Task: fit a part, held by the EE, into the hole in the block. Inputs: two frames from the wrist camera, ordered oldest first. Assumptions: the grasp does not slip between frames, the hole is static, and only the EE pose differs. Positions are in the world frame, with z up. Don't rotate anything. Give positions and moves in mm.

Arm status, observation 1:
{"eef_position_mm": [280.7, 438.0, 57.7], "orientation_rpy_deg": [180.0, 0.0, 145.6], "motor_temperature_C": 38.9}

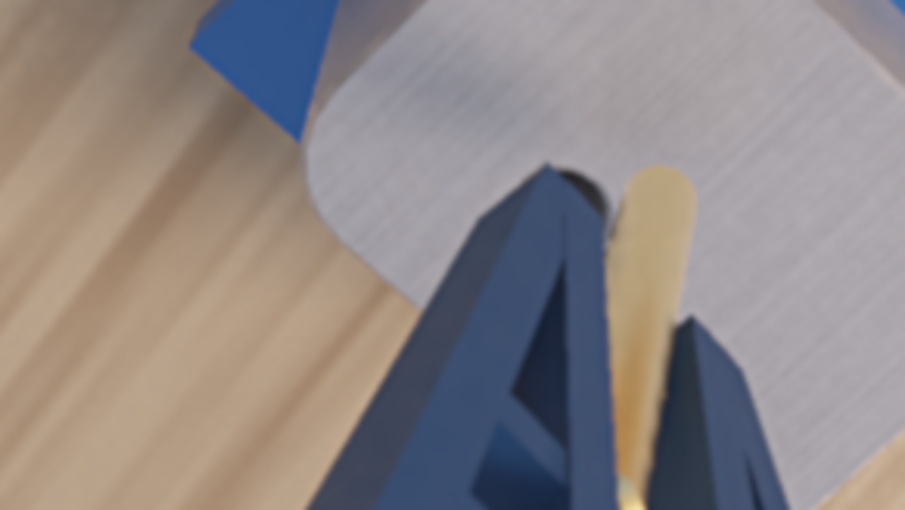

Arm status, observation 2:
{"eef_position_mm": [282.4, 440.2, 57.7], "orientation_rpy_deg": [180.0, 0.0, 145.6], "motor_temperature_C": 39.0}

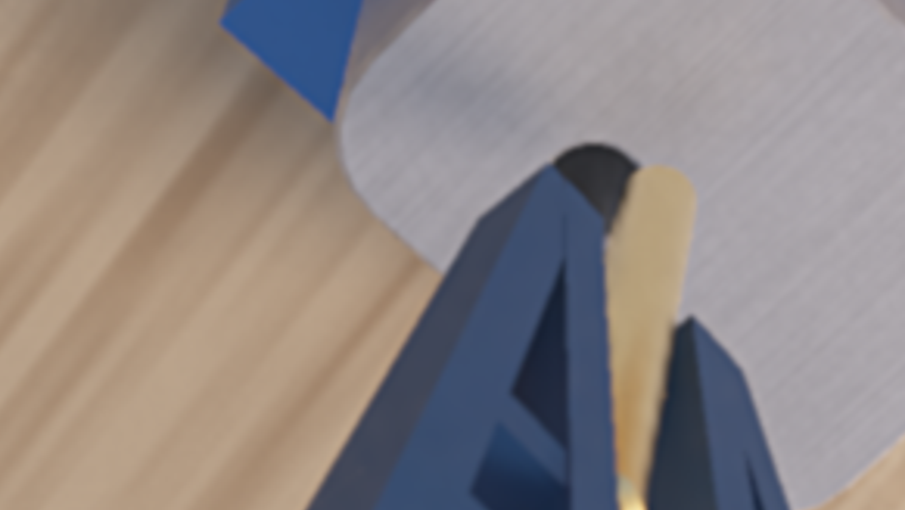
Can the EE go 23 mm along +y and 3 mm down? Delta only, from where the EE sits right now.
[0.0, 23.0, -3.0]
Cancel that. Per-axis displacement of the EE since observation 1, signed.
[1.7, 2.2, 0.0]
